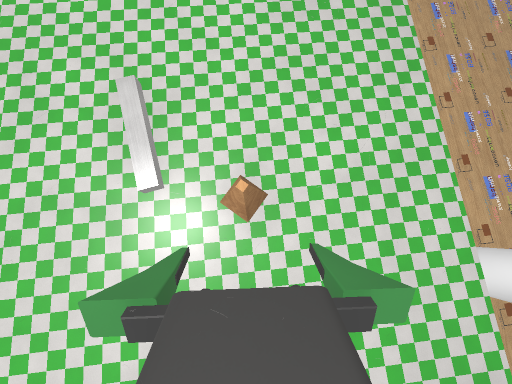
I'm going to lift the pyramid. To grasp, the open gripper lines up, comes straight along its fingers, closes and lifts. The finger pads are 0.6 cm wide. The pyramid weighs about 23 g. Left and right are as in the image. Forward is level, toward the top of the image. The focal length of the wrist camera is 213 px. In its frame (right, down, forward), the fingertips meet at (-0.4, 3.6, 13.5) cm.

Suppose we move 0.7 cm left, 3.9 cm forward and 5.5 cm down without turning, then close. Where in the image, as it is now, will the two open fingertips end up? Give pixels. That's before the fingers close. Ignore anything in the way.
(201, 201) and (283, 199)

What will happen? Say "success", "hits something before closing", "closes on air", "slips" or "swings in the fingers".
slips
